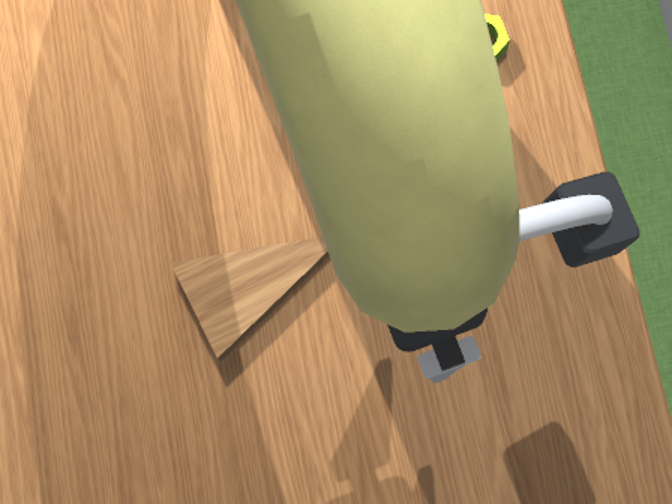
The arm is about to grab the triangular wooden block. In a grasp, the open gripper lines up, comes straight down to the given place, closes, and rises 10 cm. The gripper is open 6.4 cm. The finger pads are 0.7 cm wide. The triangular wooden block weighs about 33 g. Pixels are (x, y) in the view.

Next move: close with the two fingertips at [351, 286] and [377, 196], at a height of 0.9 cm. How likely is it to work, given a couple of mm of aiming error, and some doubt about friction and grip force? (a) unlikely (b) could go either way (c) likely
a
